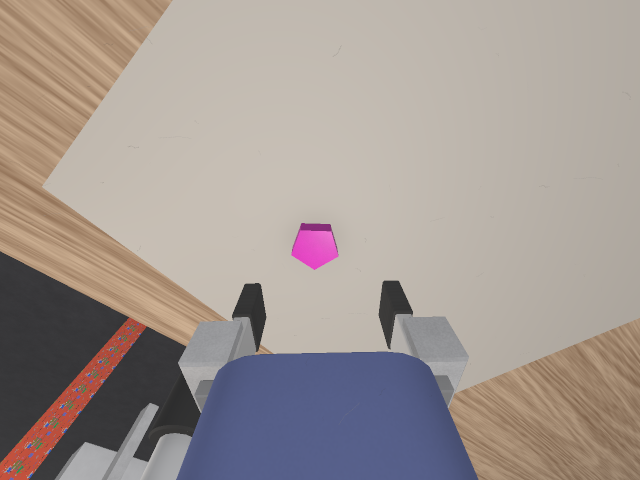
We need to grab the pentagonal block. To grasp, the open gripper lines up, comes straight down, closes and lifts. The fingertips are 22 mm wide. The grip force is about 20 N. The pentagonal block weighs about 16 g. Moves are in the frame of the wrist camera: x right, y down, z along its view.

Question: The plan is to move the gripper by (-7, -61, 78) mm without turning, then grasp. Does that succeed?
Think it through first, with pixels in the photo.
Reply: Open fingertips: (276, 207) and (350, 205)
Their height above the table: 3 mm
Way in: clear.
Between the pads: nothing. They close 5 mm to the side of it.
Answer: No
